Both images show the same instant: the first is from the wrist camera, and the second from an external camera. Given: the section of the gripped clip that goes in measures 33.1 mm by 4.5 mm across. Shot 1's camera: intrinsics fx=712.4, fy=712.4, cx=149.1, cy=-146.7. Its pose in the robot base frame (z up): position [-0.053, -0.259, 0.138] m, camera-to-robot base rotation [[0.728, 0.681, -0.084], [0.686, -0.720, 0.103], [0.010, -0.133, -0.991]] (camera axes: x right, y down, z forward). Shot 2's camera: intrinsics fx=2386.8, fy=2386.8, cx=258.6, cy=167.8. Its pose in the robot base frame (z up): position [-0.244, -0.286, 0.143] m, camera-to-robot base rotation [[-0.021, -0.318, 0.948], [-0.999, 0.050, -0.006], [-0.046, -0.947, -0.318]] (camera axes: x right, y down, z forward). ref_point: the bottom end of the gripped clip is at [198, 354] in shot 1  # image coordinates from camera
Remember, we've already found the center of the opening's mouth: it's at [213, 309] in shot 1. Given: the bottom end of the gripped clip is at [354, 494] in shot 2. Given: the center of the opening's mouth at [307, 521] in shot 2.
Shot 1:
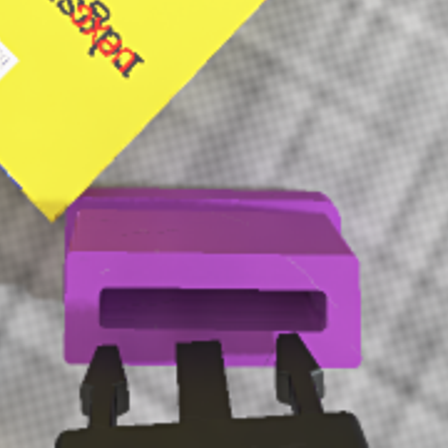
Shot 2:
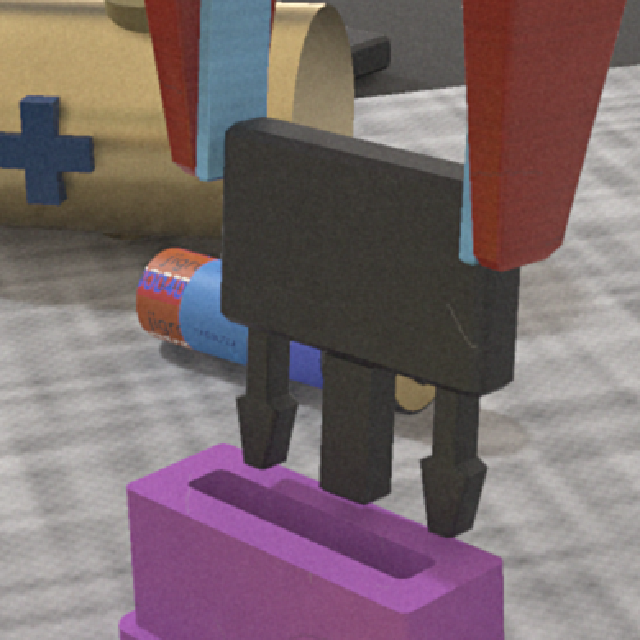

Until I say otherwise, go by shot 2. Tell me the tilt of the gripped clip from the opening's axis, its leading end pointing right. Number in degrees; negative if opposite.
-4
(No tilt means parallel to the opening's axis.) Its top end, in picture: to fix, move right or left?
left
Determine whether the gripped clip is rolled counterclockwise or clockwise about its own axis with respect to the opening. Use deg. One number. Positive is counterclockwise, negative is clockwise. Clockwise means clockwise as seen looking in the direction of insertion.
5
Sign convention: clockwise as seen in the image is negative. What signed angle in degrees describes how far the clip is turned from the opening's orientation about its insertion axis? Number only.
5
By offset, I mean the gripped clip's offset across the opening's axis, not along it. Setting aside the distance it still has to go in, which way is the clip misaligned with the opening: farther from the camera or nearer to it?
Farther
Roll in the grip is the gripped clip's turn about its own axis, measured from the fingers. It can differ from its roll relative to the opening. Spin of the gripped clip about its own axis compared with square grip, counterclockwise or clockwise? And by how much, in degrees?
5° counterclockwise
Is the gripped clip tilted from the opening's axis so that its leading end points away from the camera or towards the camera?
towards
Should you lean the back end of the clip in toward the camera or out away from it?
toward
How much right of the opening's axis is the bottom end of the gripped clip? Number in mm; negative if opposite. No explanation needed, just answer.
5
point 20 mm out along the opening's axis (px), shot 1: [229, 391]
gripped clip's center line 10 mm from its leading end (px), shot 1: [203, 405]
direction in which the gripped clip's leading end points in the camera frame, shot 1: [0.00, 0.03, 1.00]
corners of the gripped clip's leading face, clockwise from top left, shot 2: [240, 463], [267, 452], [475, 527], [449, 539]
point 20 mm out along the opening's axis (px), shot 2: [299, 353]
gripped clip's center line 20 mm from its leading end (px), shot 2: [362, 322]
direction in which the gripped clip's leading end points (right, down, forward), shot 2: [-0.03, 0.97, 0.26]
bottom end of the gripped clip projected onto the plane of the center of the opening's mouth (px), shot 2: [355, 511]
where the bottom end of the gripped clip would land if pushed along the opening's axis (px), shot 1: [197, 346]
